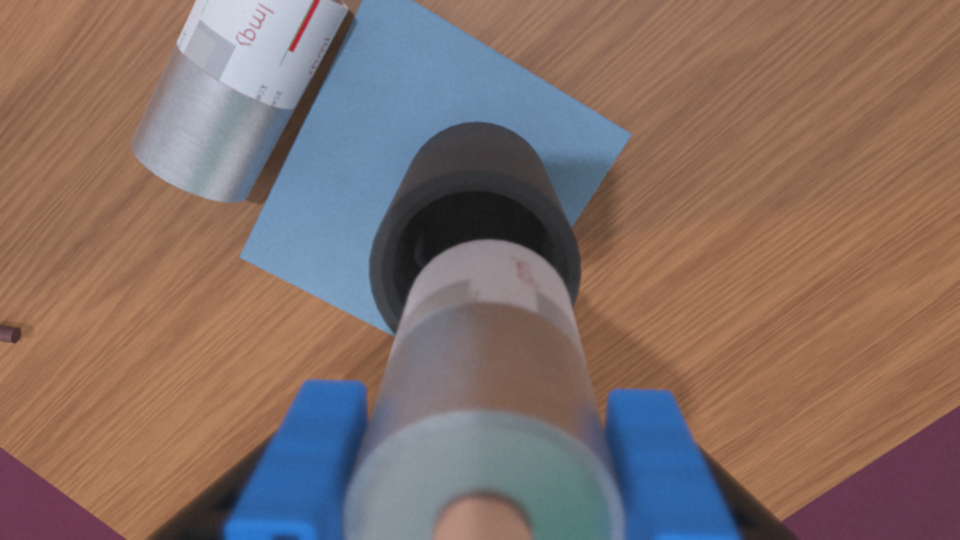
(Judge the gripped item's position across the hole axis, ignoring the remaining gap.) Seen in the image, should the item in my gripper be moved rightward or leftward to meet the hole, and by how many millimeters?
Leftward, 3 mm
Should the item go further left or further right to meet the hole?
left
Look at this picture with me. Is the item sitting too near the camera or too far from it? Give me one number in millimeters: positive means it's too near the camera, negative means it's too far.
-6 mm
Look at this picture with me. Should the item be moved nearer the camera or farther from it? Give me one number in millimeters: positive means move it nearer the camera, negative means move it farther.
+6 mm
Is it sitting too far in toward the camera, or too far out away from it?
Too far out away from it
